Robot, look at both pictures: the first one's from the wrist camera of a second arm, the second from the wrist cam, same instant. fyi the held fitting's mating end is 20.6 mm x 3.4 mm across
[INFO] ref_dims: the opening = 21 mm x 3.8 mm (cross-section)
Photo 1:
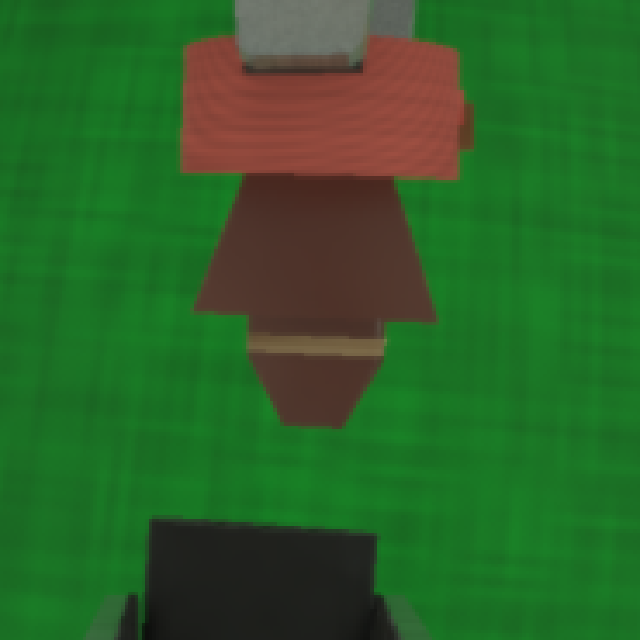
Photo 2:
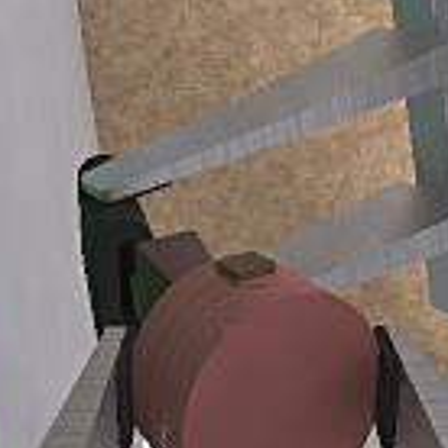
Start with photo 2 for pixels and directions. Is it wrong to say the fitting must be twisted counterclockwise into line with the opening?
Yes

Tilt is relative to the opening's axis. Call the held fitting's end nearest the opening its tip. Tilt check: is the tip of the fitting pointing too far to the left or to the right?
left

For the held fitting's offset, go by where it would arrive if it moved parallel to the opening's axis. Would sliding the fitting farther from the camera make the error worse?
No

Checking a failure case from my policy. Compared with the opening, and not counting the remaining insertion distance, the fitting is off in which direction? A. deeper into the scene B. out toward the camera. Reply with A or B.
B

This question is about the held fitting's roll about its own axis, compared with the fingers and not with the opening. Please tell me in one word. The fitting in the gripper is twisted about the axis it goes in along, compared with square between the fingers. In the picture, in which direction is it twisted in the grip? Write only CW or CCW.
CCW
